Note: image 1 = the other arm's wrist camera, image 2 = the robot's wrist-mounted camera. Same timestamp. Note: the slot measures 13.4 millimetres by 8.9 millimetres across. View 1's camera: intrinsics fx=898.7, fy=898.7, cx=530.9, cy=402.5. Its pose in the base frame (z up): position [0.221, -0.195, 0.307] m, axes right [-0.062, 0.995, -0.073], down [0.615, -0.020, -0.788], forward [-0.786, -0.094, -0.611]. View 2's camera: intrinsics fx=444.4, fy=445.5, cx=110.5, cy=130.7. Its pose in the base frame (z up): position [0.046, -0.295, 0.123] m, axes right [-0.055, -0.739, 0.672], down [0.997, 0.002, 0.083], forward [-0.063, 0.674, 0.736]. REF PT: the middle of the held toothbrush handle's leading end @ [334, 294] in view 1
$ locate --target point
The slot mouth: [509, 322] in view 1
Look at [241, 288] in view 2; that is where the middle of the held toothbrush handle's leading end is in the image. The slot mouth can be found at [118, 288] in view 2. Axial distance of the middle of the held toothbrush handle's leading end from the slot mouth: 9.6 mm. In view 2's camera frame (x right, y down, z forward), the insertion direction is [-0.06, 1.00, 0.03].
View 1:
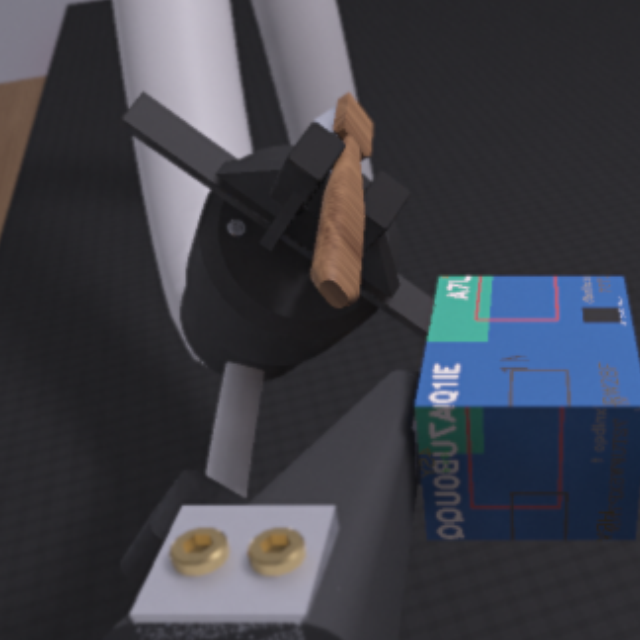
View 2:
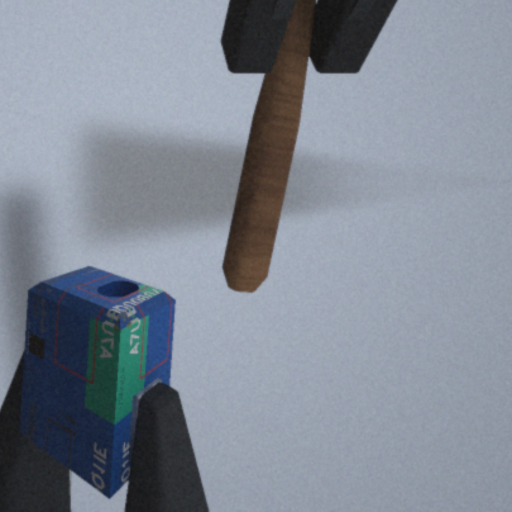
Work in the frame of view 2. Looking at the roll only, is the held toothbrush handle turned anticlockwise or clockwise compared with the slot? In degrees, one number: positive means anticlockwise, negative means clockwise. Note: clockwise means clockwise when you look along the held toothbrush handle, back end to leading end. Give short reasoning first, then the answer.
Across its leading end, its midline runs from [229, 288] to [252, 288]
Matched to the slot, that would run from [235, 291] to [246, 285]
So it's rolled about 30° clockwise
Final answer: -30
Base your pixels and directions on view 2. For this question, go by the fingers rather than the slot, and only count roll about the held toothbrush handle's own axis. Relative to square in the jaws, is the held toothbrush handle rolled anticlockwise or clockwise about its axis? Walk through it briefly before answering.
Across its leading end, its midline runs from [229, 288] to [252, 288]
Square in the fingers, that would run from [227, 285] to [255, 291]
So it's rolled about 21° anticlockwise
Final answer: Anticlockwise
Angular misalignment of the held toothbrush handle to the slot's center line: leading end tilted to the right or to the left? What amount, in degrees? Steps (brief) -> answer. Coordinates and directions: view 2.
Leading end at [241, 288]
50 mm back along its center line: [286, 71]
If it were straight, that would be at [257, 68]
The difference has a component of 28.8 px to the right
At about 4.67 px/mm, that's 28.8 / 4.67 = 6.2 mm
Its back end leans asin(6.2 / 50) = 7° that way, so its leading end points to the left
Final answer: Left, 7 degrees
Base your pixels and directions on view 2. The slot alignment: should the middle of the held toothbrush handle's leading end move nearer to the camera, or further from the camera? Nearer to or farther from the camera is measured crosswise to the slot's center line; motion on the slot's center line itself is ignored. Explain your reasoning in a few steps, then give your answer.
View 2: leading end at [241, 288], slot at [118, 288]
View 1: leading end at [334, 294], slot at [509, 322]
Let g be the gap along the axis, d the offset away from view 2's camera, and s the offset to the right in view 2
s ≈ 30.2 mm
In view 2 it looks 2.1 mm out along the axis: 0.93 g + 0.35 d - 0.04 s = 2.1
In view 1 it looks 4.0 mm out along the axis: 0.49 g + 0.78 d + 0.38 s = 4.0
Solving: g = 9.4 mm, d = -15.5 mm
Final answer: Further
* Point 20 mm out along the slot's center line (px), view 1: [511, 274]
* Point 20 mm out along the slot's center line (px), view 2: [123, 216]
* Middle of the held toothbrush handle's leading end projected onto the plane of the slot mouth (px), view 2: [238, 330]
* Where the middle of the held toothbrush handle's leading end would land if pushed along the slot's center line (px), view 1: [324, 318]
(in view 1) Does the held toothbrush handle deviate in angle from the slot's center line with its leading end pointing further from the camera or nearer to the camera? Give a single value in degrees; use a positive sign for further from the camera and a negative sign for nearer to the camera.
1
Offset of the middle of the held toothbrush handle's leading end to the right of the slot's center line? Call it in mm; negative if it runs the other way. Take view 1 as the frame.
-33.1
